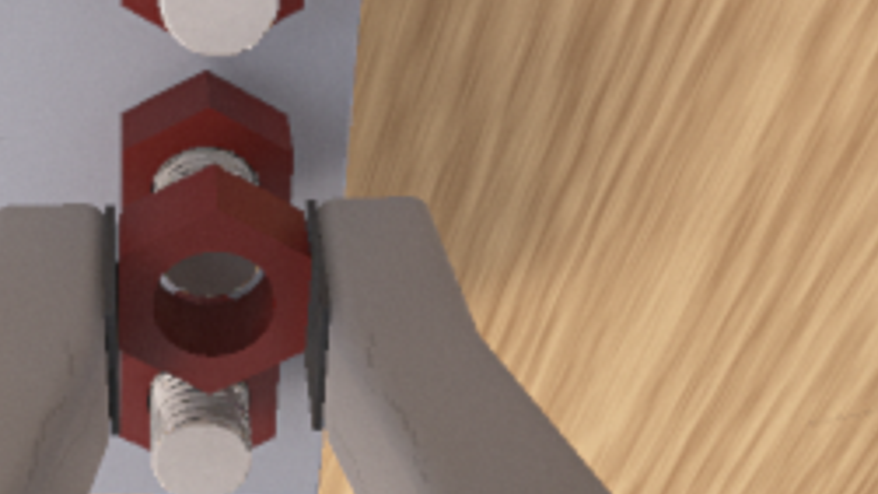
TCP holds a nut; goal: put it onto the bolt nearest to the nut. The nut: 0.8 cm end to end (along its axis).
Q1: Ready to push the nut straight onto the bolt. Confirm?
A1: Yes. It's lined up and straight, so guide it straight on.
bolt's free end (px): (210, 252)
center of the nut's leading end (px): (210, 254)
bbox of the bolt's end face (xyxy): [156, 205, 263, 298]
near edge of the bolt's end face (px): (206, 205)
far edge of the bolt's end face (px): (213, 298)
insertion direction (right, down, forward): [-0.03, -0.55, 0.83]
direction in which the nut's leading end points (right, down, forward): [-0.03, -0.55, 0.83]
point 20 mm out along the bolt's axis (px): (219, 381)
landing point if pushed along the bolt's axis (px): (210, 253)
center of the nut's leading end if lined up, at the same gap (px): (210, 253)
